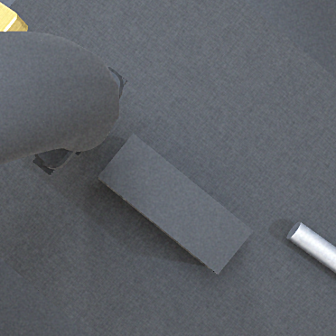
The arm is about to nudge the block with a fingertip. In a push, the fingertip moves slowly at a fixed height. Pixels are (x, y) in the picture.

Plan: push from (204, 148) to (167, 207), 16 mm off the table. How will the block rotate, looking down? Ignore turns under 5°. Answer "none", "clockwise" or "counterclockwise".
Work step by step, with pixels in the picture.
In the picture, it goes mostly down.
The center of mass is at (171, 203).
The push's line passes through the center of mass.
Pushing down, through the center of mass, slides it with almost no turn.
Answer: none
